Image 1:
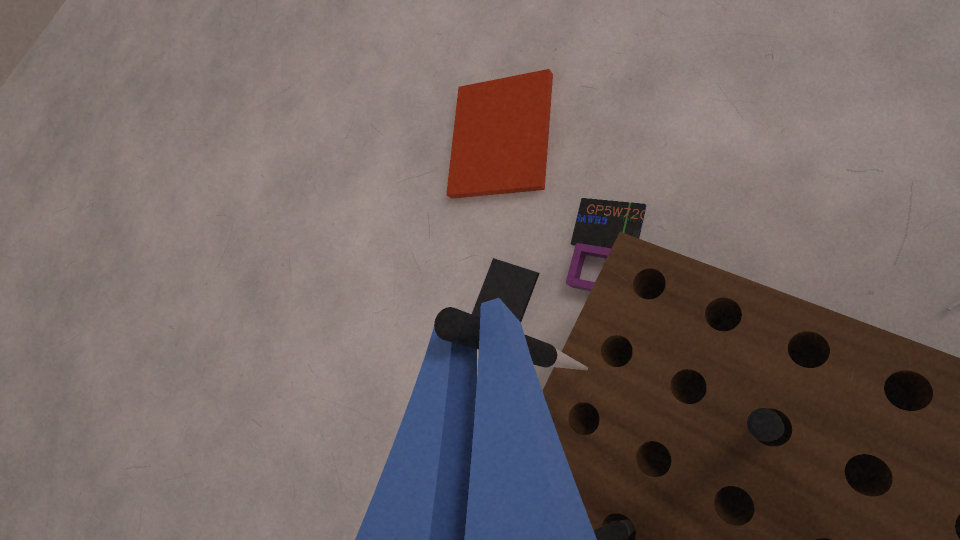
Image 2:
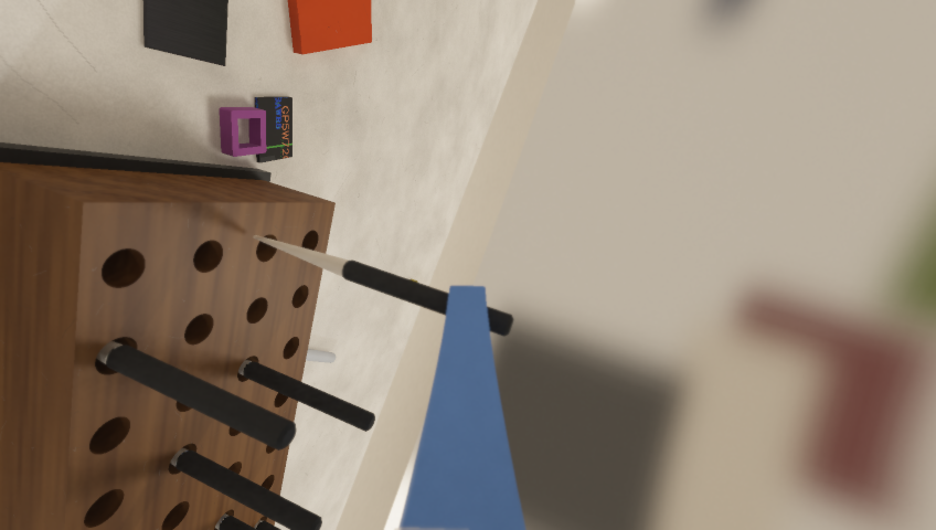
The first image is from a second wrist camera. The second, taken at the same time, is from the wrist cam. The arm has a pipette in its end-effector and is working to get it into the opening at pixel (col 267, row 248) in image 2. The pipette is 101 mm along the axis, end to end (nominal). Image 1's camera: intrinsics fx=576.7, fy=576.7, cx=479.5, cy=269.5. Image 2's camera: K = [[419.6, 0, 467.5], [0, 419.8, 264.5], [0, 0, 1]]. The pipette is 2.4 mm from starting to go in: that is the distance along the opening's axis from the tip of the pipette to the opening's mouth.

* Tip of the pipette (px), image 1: (586, 368)
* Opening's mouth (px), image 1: (616, 351)
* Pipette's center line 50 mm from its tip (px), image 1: (535, 351)
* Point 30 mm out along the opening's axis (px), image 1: (592, 339)
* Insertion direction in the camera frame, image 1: [0.46, 0.24, 0.86]
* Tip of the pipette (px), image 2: (254, 236)
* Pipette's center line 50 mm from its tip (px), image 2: (371, 277)
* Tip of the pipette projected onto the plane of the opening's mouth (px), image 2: (249, 234)
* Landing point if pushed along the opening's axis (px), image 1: (588, 369)
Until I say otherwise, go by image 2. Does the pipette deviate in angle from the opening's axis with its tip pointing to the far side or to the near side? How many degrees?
0°
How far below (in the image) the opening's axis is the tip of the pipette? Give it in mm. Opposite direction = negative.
-3
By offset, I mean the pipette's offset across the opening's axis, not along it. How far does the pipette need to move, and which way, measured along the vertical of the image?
3 mm toward the bottom
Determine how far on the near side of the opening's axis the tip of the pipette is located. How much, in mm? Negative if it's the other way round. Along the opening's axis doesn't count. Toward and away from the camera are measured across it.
12
